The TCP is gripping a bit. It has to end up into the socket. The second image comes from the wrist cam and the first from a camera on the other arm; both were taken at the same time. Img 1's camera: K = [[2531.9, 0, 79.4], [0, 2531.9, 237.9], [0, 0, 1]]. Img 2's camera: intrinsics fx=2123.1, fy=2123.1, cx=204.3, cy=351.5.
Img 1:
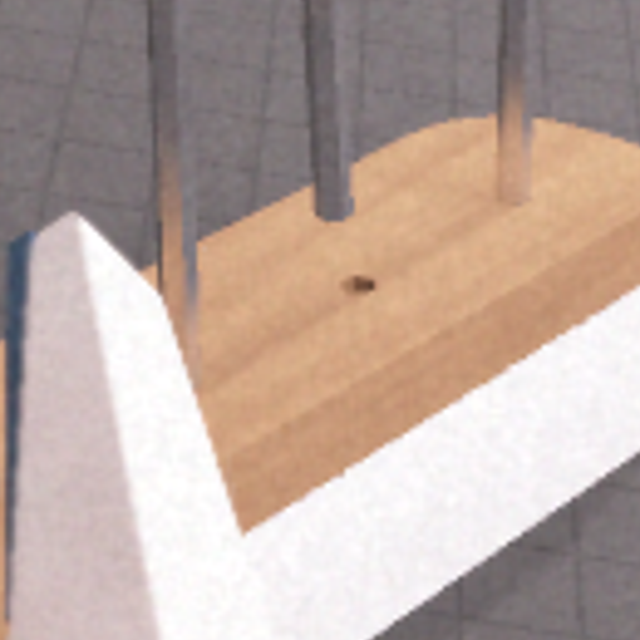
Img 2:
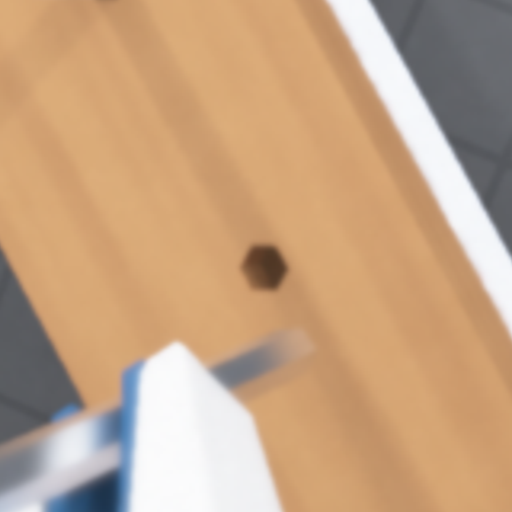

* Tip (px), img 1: [334, 216]
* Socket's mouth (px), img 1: [358, 284]
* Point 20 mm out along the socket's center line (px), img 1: [357, 64]
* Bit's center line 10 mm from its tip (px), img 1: [327, 101]
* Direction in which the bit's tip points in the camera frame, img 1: [0.09, 0.91, 0.40]
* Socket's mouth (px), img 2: [264, 268]
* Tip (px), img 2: [293, 351]
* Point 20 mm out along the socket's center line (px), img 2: [147, 301]
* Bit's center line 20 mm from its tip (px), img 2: [158, 412]
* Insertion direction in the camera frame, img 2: [0.36, -0.13, 0.92]
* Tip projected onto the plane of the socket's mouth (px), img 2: [339, 332]
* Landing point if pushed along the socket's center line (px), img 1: [334, 318]

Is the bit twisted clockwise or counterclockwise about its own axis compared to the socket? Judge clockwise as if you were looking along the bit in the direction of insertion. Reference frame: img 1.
Counterclockwise

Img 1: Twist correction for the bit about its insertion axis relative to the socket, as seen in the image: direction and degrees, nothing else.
clockwise 7°

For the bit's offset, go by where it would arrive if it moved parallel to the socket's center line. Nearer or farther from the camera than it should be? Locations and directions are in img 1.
nearer

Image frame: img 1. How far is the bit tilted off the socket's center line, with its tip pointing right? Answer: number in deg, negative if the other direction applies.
2

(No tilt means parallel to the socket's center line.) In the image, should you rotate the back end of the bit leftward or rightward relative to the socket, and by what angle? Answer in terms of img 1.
Rightward, 2°

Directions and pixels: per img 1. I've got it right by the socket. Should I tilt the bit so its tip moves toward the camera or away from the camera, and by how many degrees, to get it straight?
Tip away from the camera, 2°

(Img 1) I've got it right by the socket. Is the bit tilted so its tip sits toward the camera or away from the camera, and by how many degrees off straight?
Tip toward the camera, 2°

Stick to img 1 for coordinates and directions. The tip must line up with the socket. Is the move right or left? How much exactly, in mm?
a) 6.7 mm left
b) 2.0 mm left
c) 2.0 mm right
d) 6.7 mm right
c

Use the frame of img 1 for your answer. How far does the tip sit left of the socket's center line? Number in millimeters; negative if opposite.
2.0
